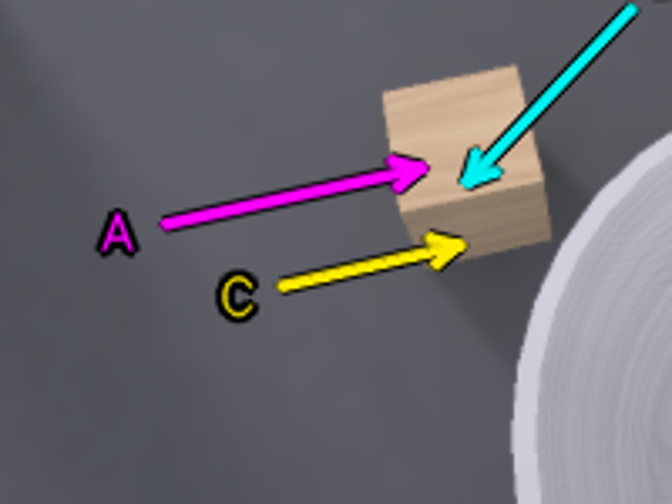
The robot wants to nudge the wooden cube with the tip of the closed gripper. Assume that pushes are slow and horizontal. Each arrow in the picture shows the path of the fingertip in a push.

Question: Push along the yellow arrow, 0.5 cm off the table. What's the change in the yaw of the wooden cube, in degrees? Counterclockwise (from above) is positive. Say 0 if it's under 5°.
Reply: 60
